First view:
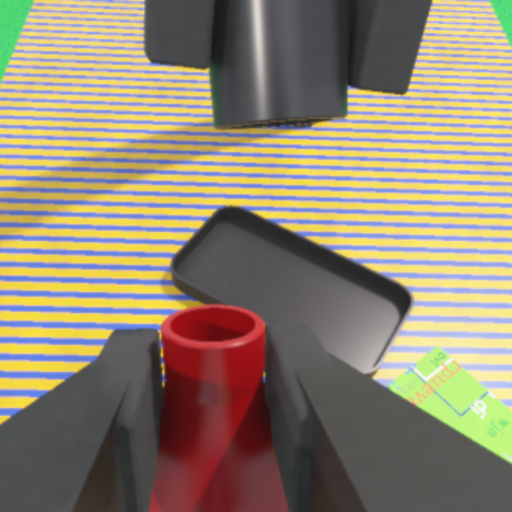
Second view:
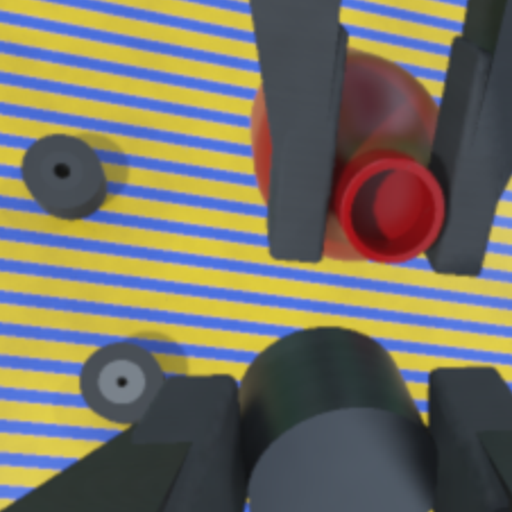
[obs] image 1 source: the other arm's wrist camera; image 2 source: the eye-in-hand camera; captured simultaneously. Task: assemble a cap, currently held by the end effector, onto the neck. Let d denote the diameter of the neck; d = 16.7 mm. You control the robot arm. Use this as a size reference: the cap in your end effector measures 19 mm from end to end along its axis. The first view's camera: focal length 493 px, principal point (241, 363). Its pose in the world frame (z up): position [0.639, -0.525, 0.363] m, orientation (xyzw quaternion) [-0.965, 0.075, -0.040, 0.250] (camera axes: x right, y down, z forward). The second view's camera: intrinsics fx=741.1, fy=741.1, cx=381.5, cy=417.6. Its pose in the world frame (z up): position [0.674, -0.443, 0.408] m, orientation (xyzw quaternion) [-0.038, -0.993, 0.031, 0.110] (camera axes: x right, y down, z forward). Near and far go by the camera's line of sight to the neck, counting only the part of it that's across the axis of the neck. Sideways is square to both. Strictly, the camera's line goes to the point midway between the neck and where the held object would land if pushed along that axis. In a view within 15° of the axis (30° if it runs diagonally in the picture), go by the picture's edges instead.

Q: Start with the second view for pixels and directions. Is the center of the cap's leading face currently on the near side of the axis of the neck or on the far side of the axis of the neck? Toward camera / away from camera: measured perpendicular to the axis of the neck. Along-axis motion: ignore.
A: Far side
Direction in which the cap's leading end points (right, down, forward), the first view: [0.07, 0.92, 0.39]
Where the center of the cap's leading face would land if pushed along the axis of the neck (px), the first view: (274, 281)
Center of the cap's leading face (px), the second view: (321, 400)
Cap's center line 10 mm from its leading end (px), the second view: (333, 443)
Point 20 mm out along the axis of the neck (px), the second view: (420, 248)
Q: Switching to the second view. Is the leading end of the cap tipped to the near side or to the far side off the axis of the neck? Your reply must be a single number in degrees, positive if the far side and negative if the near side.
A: -7
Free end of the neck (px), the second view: (393, 213)
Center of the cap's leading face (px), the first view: (279, 124)
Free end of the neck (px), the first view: (212, 323)
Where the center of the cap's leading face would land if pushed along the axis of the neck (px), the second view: (304, 324)
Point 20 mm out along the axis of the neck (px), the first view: (209, 192)
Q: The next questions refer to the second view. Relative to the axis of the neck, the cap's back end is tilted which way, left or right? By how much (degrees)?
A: 1° right
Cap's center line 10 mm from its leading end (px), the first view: (277, 55)
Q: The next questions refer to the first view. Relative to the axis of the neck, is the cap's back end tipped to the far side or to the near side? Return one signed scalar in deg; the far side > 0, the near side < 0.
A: 5
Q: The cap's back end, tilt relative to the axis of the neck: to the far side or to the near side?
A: Far side
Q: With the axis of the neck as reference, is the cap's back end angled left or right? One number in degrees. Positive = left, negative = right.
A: 4
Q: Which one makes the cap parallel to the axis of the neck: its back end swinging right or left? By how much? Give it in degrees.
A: 4° right
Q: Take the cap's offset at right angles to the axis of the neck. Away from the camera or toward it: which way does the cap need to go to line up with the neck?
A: toward
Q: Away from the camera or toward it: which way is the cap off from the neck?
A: away
